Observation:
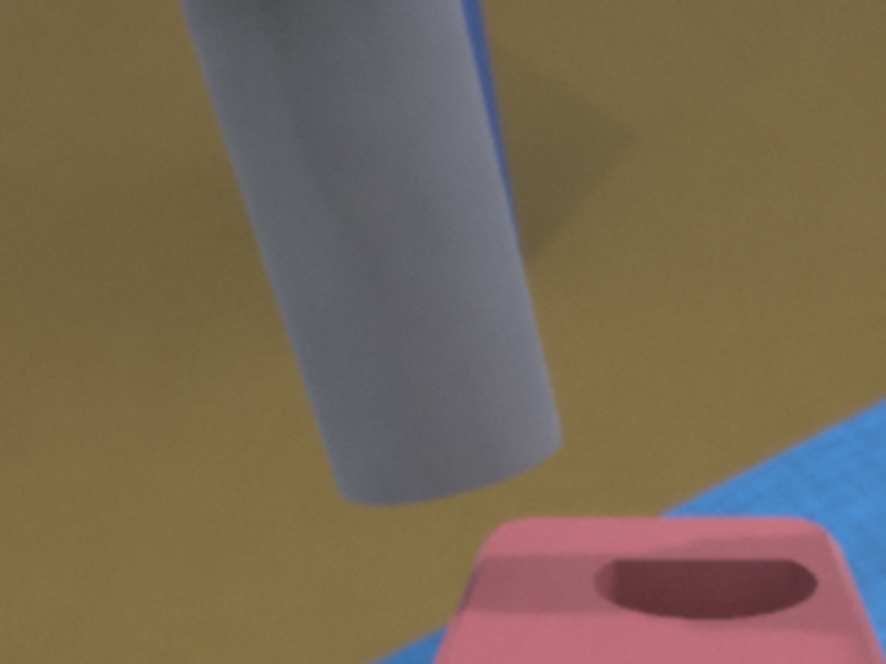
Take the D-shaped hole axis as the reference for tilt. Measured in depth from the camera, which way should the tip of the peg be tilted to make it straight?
Toward the camera
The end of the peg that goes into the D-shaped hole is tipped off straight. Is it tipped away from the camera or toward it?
away
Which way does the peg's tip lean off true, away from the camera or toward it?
Away
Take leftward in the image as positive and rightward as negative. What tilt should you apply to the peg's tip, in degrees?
11°
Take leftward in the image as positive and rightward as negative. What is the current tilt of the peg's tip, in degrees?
-11°
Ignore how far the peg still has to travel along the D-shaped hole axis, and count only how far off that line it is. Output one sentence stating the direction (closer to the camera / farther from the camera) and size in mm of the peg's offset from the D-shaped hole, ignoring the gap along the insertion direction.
The peg is 2 mm farther from the camera.
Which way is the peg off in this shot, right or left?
It's off to the left.
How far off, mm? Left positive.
25 mm
